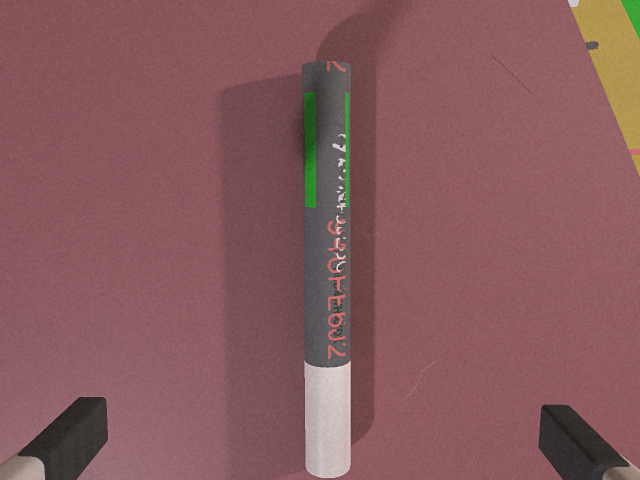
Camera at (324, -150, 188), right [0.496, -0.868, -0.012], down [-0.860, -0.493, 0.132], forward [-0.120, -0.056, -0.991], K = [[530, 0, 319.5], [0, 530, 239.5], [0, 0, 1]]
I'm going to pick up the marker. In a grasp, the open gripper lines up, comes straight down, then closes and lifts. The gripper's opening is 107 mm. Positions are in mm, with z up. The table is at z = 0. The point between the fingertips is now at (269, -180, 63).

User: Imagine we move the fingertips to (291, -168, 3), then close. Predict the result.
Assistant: It's held firmly, and lifts cleanly.
